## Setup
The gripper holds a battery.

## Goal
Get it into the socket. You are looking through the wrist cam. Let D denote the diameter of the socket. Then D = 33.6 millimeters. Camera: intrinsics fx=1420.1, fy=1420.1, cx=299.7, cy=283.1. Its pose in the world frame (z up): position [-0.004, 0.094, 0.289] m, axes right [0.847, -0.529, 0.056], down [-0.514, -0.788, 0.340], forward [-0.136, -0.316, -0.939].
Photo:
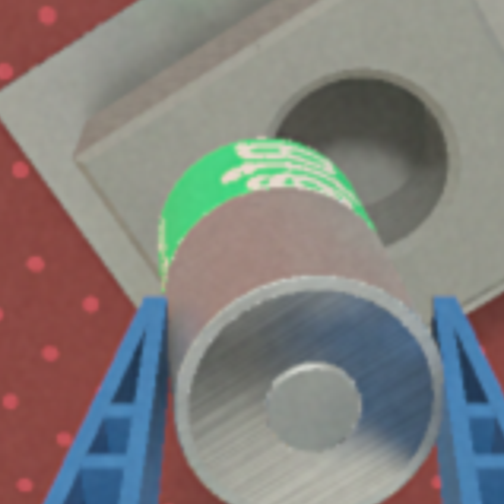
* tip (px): (261, 238)
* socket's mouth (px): (359, 169)
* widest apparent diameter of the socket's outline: 182 px
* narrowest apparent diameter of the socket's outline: 173 px
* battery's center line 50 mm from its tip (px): (300, 367)
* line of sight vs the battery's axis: 20 deg
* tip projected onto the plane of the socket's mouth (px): (255, 175)
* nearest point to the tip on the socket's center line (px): (382, 231)
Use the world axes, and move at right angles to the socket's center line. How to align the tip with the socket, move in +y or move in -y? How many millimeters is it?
-y, 9.5 mm
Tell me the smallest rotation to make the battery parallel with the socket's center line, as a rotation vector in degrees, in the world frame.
[-3, -3, 0]
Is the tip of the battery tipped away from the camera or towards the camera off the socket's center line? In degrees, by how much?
towards, 2 deg
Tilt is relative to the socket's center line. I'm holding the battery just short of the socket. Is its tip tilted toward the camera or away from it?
Toward the camera.
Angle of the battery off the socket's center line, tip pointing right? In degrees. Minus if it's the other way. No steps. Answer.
-4
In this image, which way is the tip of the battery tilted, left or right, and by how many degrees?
Left, 4 degrees
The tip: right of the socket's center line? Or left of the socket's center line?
left
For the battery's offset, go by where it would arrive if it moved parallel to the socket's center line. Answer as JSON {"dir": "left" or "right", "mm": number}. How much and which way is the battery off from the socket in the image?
{"dir": "left", "mm": 19.0}
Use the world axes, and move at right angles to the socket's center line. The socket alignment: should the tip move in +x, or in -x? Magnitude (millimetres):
+x, 16.8 mm
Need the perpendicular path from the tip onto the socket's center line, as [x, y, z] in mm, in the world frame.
[16.8, -9.5, 0.0]
